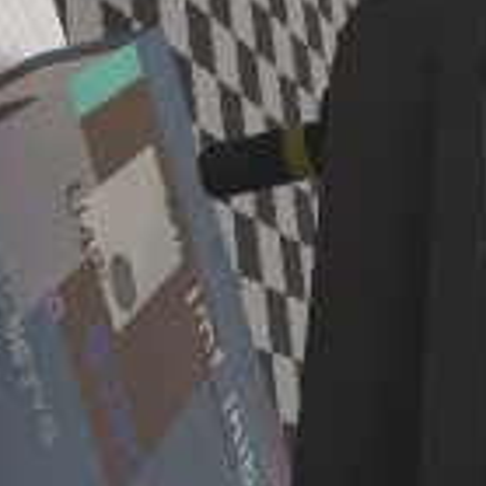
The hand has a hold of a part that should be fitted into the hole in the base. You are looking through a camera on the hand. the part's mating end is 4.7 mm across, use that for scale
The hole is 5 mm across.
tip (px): [207, 173]
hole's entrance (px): [123, 282]
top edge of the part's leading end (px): [202, 151]
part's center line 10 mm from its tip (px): [318, 148]
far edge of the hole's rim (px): [134, 279]
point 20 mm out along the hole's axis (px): [351, 234]
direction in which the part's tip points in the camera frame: [-0.95, 0.23, 0.21]
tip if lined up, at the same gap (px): [209, 264]
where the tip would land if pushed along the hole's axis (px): [123, 192]
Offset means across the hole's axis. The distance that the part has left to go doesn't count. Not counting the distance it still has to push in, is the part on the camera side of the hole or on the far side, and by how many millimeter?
On the far side, 4 mm.
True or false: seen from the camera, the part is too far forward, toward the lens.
False
